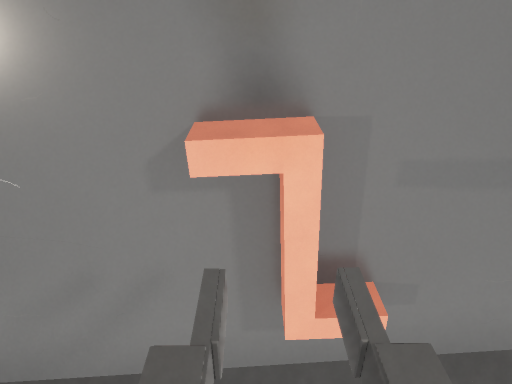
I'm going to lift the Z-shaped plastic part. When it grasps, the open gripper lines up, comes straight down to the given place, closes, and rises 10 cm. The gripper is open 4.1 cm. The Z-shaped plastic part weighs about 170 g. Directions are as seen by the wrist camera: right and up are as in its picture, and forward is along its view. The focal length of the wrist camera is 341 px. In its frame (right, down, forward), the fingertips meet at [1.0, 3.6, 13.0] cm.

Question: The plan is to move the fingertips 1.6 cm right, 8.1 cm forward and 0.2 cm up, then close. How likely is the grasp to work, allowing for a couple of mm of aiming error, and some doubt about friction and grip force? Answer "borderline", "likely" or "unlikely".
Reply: borderline

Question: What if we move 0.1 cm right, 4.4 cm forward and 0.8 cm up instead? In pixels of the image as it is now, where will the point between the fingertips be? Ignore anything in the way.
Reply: [276, 245]

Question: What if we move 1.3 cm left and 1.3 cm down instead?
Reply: [246, 318]
